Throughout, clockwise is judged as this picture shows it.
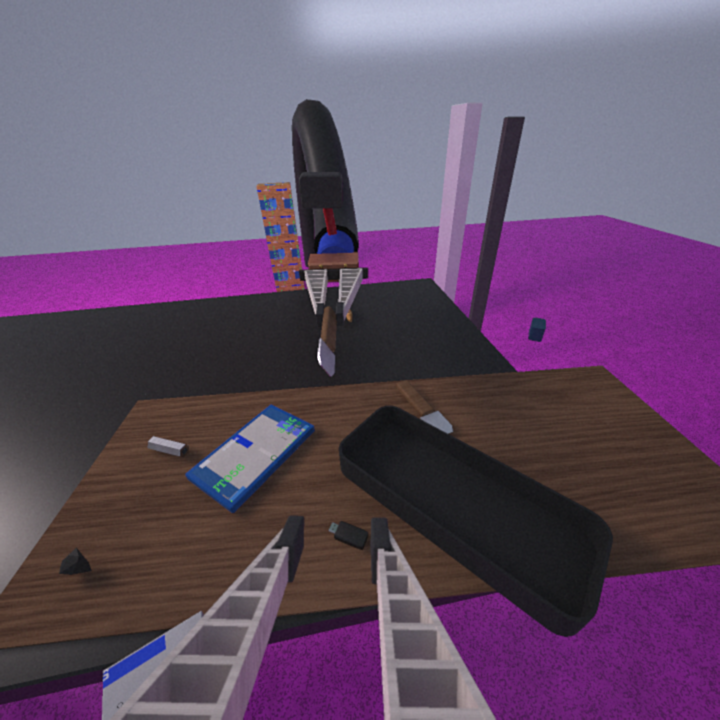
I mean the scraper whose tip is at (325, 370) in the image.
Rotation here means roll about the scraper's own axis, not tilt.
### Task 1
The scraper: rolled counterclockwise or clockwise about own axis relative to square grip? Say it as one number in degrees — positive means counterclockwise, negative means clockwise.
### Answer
27
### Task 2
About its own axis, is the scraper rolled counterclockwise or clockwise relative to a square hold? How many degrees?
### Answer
27 deg counterclockwise
